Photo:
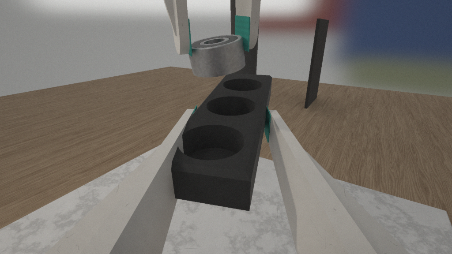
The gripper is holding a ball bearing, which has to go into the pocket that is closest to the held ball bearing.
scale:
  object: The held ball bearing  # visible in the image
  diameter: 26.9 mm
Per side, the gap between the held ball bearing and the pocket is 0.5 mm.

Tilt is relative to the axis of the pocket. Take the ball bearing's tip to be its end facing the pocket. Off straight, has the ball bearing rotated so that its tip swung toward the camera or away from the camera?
Away from the camera
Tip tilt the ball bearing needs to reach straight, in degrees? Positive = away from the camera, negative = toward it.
-3°
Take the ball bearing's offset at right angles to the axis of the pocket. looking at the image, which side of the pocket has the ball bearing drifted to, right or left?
left
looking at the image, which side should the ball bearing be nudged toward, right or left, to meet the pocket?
right
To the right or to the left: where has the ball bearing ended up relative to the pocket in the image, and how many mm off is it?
To the left, 6 mm
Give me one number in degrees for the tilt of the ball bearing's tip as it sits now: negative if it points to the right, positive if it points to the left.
-8°
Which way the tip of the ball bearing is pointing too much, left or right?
It points too much to the right.
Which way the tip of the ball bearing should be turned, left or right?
It should be turned to the left.
